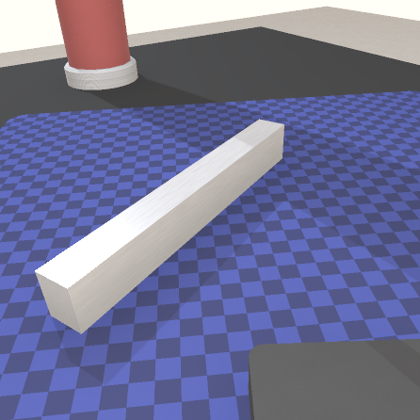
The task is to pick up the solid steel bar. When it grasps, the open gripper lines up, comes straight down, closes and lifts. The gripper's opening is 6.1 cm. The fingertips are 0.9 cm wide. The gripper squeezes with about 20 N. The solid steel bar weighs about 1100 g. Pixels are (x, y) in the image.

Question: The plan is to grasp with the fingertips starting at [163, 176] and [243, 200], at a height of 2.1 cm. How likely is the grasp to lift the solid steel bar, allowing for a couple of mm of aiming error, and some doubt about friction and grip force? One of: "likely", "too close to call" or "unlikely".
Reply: too close to call
